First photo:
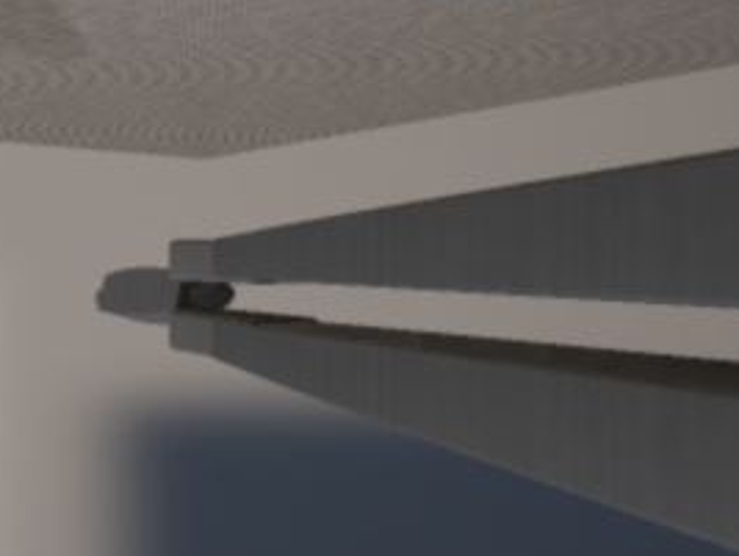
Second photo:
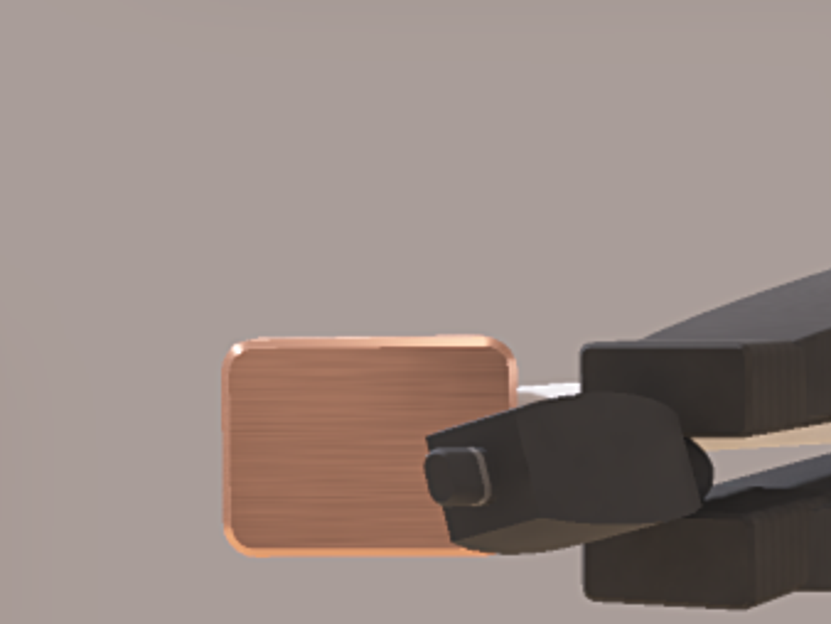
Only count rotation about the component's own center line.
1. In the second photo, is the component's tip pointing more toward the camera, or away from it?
toward

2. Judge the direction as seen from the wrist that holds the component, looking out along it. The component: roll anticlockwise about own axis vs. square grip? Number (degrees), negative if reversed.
-16

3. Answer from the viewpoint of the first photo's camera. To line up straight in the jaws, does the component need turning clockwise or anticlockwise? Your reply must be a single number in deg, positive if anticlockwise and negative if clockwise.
16
